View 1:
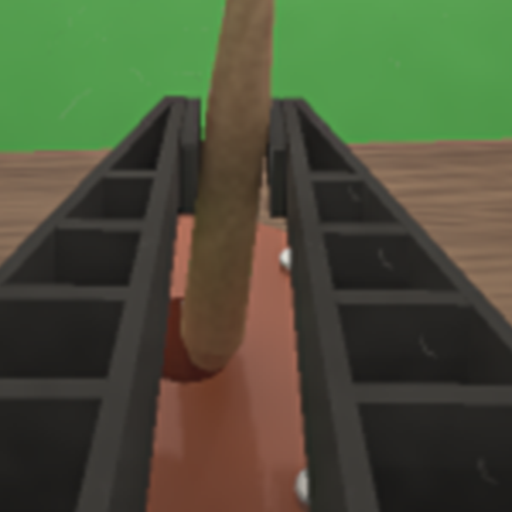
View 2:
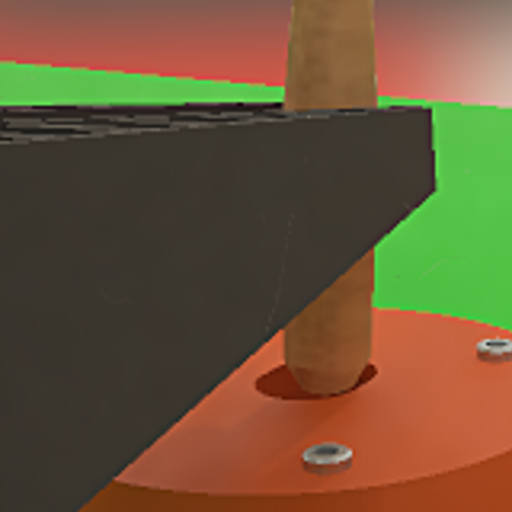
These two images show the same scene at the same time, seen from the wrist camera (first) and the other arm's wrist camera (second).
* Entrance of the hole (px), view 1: (185, 337)
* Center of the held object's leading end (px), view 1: (209, 351)
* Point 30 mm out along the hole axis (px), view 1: (197, 143)
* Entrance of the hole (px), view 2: (316, 377)
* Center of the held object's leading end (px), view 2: (327, 385)
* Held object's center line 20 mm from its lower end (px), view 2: (329, 232)
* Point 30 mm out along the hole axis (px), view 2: (298, 147)
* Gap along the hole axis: 0 mm
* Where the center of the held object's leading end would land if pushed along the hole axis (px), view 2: (327, 389)
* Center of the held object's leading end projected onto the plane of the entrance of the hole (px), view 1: (209, 354)
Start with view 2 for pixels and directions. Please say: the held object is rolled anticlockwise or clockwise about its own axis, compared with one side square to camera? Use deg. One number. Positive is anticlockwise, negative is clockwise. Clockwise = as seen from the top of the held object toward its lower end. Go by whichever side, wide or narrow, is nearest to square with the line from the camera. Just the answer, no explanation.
-32
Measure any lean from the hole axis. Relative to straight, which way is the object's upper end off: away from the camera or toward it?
Its upper end is off away from the camera.
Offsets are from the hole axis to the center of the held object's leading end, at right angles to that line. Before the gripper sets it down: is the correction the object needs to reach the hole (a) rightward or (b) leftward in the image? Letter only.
b
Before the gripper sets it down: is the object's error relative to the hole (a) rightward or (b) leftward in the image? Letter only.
a
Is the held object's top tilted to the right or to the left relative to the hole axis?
Right
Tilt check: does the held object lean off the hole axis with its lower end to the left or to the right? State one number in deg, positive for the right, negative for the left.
-5
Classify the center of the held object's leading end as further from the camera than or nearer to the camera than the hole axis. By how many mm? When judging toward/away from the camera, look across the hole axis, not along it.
5 mm nearer
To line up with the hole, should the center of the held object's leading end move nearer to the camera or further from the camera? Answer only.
Further
